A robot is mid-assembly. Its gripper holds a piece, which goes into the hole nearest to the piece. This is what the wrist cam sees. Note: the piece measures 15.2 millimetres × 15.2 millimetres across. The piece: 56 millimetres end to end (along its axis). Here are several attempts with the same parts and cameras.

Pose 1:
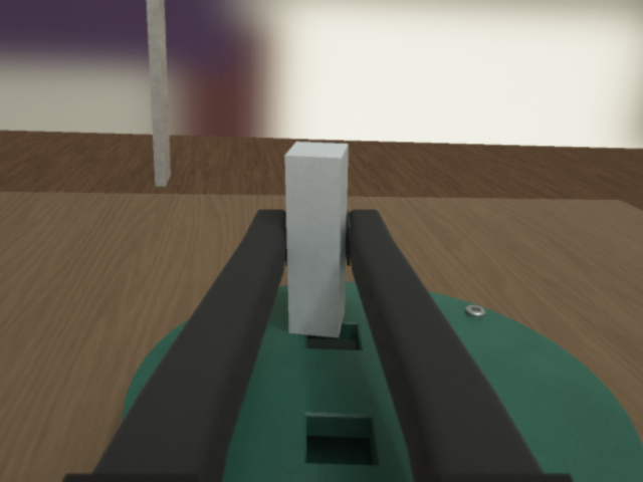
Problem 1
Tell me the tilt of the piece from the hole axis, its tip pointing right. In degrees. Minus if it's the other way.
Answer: 3
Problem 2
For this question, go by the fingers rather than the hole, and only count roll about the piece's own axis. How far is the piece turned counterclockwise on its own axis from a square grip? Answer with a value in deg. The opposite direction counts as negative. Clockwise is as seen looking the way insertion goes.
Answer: -10
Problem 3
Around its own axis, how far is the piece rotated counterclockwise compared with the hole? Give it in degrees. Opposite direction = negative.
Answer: -11
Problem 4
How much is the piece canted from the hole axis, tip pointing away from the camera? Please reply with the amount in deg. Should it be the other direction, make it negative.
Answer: 3
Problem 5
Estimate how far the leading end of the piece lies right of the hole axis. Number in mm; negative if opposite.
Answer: -5
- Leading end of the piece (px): [317, 322]

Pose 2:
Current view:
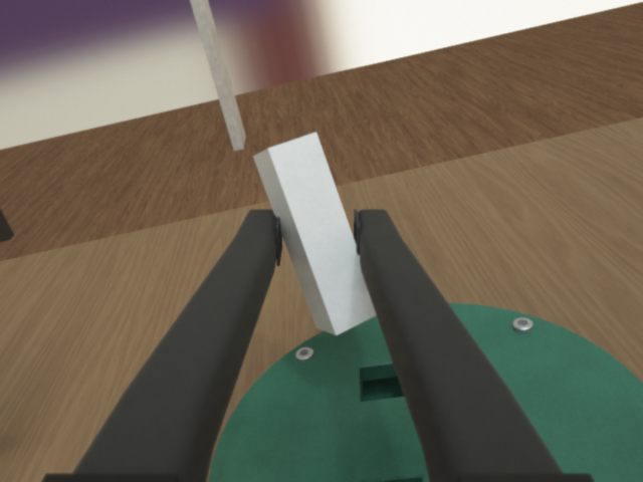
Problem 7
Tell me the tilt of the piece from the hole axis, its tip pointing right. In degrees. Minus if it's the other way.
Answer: 7
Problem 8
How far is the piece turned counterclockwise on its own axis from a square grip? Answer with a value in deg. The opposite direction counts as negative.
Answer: 23
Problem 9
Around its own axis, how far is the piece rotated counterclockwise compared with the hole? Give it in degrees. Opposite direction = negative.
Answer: 32
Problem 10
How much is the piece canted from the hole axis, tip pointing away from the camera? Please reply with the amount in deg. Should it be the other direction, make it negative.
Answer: -19
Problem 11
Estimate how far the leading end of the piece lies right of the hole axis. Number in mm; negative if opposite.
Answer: -7
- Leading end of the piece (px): [347, 320]

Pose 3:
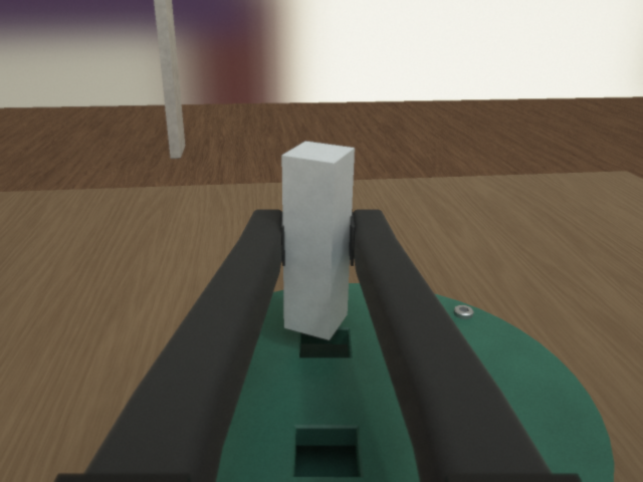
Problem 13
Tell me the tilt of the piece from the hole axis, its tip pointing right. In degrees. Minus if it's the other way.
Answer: -1
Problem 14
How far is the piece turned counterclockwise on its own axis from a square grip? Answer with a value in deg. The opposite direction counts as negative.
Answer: -24
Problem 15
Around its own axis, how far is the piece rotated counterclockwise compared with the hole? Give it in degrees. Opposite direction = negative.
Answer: -24
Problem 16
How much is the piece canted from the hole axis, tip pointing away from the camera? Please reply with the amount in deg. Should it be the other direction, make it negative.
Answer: 1
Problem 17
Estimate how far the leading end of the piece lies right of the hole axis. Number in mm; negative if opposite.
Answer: -3
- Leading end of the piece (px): [316, 321]

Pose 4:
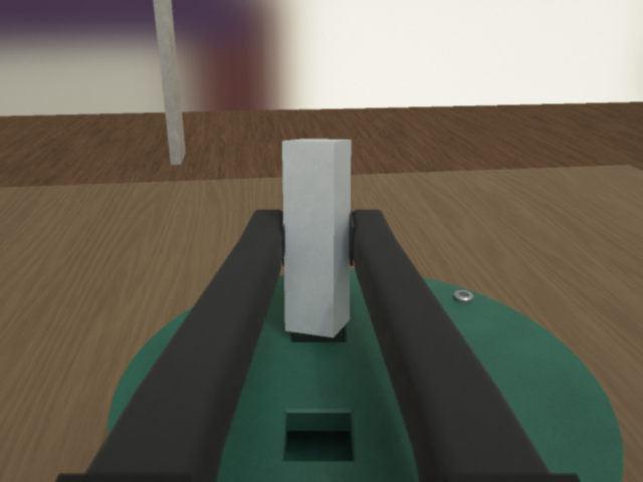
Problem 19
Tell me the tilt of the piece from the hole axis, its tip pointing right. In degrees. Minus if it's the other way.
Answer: 0
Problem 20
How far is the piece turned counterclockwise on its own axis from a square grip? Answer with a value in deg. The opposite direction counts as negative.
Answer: -21
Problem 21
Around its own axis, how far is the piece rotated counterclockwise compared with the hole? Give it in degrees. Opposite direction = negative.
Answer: -21
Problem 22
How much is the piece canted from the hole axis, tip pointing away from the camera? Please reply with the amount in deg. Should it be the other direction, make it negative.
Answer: -11
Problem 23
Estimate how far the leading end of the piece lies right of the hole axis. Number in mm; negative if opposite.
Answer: 0
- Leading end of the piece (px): [318, 325]

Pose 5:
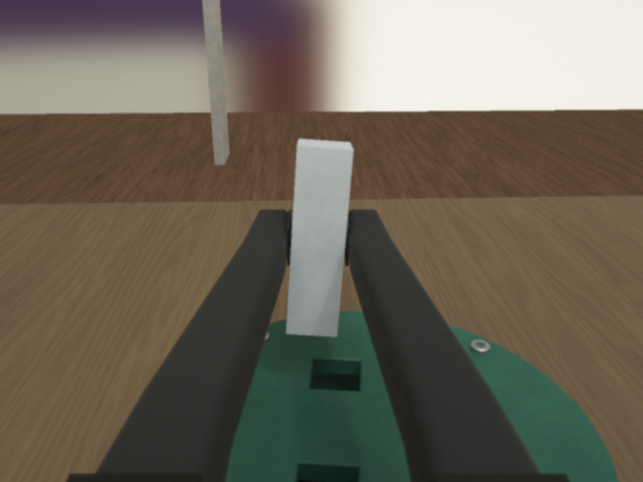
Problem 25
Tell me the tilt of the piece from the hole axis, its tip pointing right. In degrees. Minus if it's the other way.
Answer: -4
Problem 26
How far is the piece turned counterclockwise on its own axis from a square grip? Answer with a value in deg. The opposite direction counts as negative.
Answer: 0
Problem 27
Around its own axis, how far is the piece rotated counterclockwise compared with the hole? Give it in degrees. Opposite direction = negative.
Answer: 5
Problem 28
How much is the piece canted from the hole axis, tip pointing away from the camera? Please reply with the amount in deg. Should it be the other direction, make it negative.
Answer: -6
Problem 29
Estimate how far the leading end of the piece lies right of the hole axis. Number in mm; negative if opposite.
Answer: -8
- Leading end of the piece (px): [311, 324]

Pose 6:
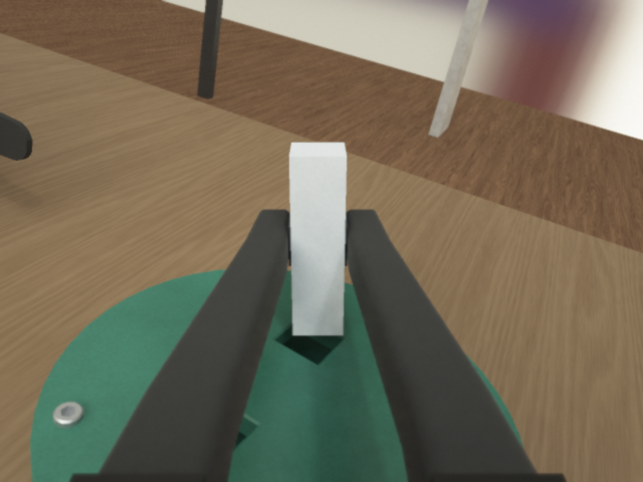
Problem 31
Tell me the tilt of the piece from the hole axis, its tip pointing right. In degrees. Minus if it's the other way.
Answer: 12
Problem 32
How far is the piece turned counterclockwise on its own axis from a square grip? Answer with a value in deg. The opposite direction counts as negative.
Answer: 0
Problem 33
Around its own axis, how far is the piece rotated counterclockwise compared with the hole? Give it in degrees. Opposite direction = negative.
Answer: 31
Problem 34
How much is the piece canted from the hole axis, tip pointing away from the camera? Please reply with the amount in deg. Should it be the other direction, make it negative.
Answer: -4
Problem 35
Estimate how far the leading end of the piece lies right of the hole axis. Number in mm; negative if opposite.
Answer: 1
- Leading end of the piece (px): [317, 322]

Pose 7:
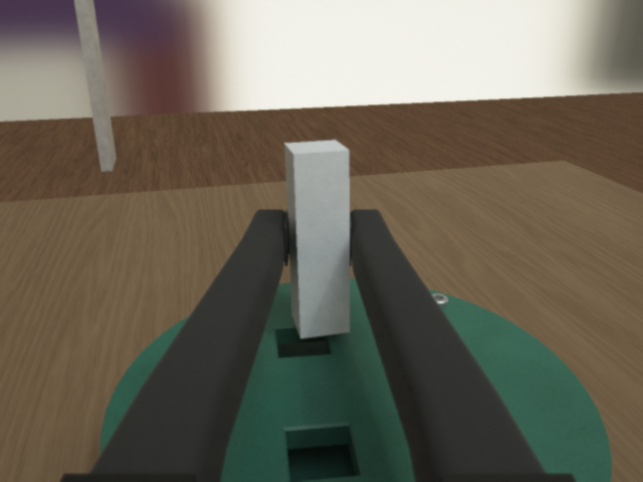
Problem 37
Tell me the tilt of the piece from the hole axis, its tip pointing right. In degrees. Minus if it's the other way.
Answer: 1
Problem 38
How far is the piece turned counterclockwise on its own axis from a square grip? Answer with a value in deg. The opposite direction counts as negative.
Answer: 12
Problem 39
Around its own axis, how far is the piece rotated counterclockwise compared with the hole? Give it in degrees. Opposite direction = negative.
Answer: 5
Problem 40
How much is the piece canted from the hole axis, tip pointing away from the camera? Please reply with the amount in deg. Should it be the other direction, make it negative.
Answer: -3
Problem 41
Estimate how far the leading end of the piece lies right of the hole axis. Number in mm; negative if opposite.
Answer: 5
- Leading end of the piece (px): [319, 323]
